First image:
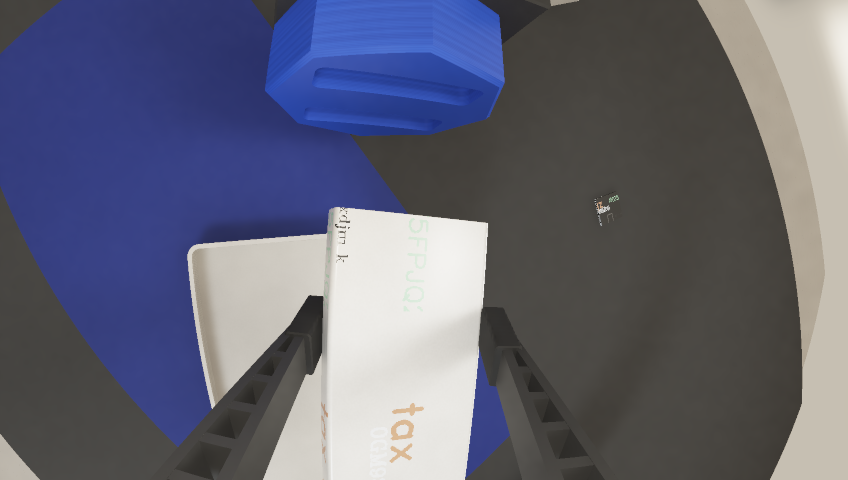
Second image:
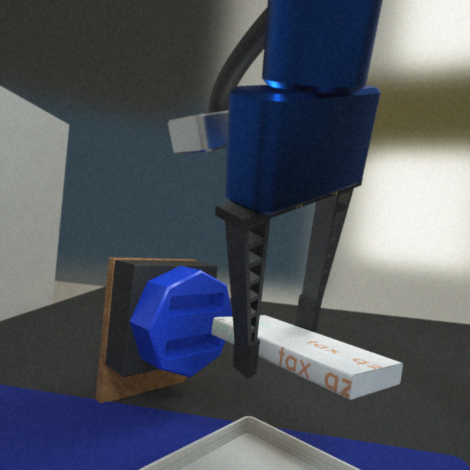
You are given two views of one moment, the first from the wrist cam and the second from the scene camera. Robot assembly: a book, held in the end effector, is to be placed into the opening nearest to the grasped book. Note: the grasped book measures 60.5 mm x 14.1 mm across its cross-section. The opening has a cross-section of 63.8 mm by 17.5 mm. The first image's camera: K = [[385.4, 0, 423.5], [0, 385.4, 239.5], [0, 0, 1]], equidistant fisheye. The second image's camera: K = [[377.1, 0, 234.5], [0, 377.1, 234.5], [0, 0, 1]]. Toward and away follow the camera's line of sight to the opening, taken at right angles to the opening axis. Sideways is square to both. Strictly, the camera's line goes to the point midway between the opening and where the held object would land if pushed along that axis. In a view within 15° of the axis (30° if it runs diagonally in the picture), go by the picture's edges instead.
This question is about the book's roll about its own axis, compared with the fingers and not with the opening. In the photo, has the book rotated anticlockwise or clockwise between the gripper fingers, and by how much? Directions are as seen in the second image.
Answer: It has rotated 23° clockwise between the fingers.

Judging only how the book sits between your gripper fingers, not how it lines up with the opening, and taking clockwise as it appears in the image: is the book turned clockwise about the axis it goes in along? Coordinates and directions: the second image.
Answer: Yes

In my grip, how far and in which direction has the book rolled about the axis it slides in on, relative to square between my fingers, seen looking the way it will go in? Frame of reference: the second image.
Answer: 23° clockwise

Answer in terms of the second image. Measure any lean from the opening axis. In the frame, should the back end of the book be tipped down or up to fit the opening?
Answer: up

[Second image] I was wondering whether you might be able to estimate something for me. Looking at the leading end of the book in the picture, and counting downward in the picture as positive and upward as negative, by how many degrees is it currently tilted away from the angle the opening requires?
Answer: -2°

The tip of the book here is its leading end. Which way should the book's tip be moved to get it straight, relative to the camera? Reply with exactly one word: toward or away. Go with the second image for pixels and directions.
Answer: toward

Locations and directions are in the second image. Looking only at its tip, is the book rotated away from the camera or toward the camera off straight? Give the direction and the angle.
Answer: Away from the camera, 3°

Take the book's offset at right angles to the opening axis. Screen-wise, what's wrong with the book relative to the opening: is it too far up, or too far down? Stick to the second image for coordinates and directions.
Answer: It's too far down on the screen.

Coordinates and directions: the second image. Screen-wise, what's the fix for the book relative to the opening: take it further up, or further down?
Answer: Take it further up on the screen.

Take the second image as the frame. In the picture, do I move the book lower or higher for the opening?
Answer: Move it higher in the picture.

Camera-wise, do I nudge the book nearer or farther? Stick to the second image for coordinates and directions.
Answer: nearer

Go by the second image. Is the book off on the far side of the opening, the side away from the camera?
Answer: Yes

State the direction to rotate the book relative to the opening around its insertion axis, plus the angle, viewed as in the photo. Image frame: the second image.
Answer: counterclockwise, 3°
